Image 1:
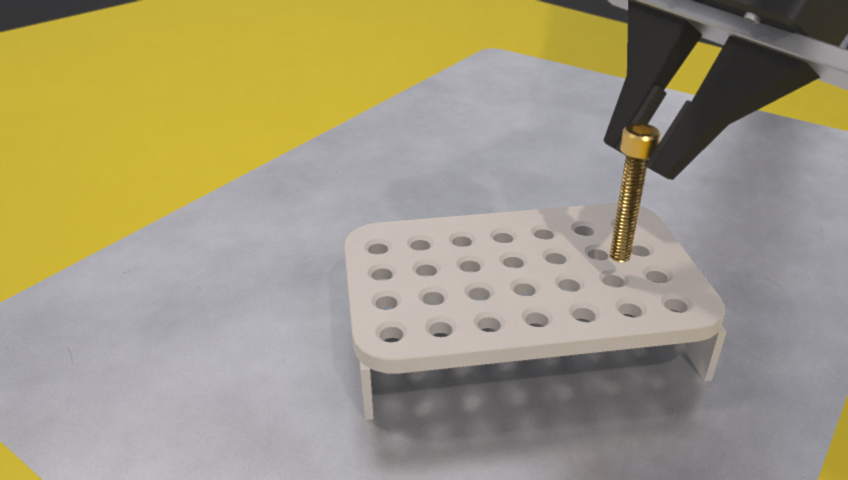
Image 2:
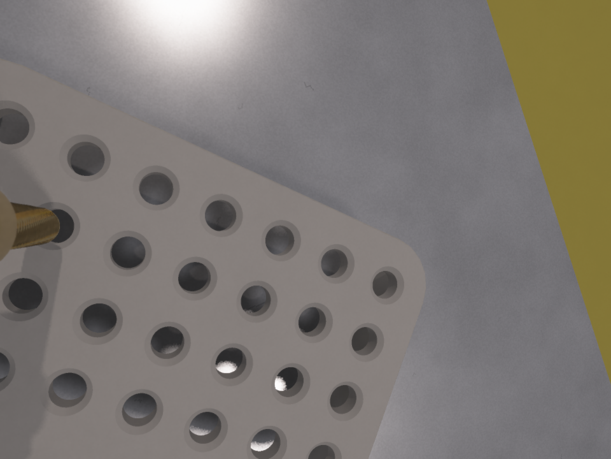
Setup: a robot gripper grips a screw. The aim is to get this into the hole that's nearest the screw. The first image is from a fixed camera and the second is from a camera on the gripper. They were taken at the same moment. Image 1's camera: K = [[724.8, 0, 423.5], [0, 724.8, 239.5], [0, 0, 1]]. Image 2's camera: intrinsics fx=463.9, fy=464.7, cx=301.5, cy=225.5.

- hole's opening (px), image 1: (613, 278)
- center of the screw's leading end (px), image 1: (619, 257)
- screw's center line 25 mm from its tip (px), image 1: (629, 200)
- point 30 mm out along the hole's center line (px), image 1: (625, 212)
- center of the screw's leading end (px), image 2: (40, 226)
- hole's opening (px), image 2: (53, 226)
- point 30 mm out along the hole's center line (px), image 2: (21, 226)
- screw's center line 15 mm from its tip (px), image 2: (22, 226)
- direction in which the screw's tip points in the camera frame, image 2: [-0.32, 0.00, 0.95]
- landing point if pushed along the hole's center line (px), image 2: (49, 226)
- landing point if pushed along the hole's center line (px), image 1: (615, 277)

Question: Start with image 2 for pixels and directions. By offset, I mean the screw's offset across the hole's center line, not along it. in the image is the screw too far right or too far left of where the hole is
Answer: too far left

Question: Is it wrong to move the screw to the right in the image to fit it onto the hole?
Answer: No
